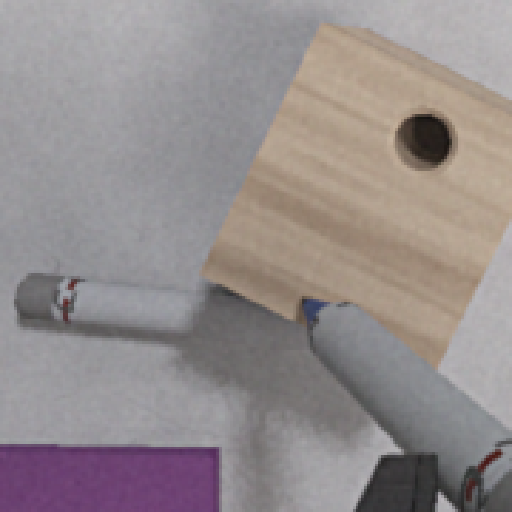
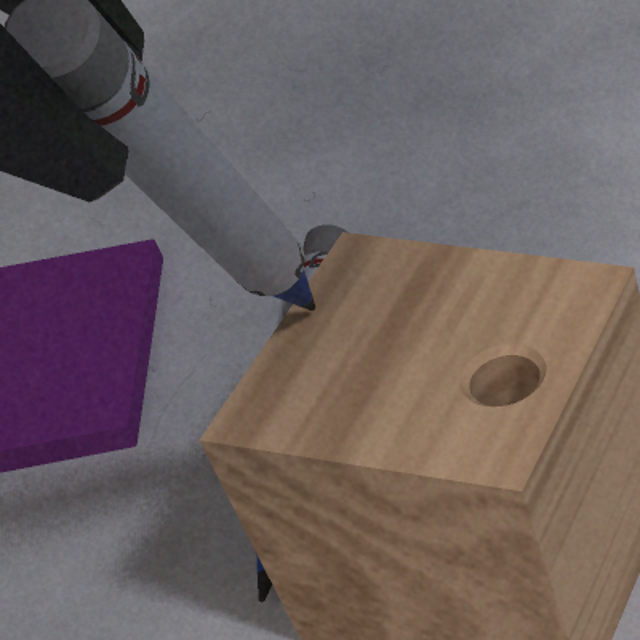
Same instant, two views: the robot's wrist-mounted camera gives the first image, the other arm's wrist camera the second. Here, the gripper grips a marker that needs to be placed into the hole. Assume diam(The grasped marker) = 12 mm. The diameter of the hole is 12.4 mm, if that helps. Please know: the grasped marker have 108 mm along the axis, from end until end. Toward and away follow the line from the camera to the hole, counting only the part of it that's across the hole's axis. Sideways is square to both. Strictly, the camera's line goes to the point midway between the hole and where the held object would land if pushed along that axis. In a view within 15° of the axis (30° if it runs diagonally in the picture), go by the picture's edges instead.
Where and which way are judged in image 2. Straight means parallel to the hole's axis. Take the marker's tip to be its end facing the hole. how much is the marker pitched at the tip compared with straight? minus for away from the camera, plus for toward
-28°

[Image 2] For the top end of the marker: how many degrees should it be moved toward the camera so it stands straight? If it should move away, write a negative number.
-28°

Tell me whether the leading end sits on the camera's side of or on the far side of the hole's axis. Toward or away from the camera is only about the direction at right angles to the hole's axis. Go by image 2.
Far side

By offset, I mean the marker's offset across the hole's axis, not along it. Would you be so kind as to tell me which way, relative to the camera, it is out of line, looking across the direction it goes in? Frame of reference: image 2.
Away from the camera
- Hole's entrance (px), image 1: (422,142)
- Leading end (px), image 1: (303,299)
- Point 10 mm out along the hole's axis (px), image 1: (416,147)
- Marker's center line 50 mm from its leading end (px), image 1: (386,377)
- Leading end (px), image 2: (312,307)
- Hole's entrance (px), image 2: (502,374)
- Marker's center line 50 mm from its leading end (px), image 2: (216,206)
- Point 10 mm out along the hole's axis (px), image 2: (490,333)
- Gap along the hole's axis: 2.1 mm
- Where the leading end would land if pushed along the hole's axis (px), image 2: (315,316)
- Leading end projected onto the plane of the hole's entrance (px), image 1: (305,296)
